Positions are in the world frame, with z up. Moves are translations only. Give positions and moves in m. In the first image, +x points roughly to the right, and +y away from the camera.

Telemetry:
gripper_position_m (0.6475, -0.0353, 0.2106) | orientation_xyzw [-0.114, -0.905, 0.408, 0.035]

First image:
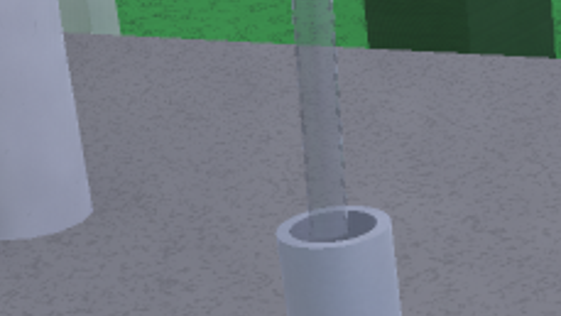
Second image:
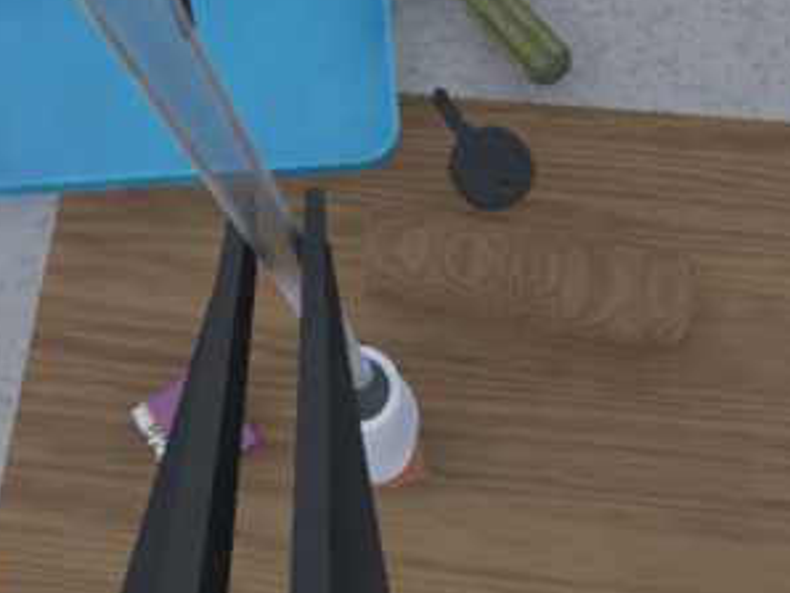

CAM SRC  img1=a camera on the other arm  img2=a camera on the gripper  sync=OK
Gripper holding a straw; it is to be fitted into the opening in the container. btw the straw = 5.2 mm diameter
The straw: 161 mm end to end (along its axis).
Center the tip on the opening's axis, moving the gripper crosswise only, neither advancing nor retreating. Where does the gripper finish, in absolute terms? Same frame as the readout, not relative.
(0.6481, -0.0329, 0.2106)
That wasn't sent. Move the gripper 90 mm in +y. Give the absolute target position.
(0.6475, 0.0547, 0.2106)
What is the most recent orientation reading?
[-0.114, -0.905, 0.408, 0.035]
